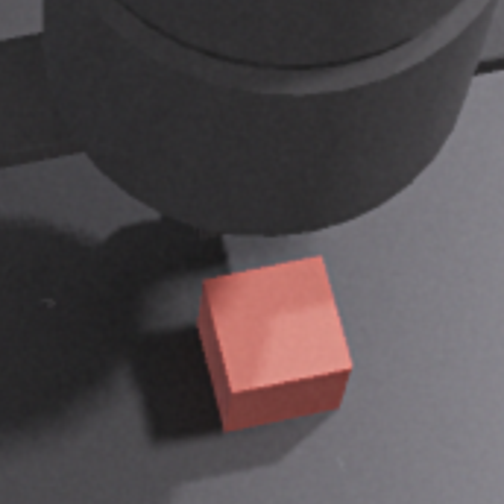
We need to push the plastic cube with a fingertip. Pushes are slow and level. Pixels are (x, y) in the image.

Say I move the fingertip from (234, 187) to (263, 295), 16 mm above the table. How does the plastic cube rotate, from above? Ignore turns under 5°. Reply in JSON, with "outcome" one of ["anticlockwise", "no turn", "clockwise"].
{"outcome": "no turn"}
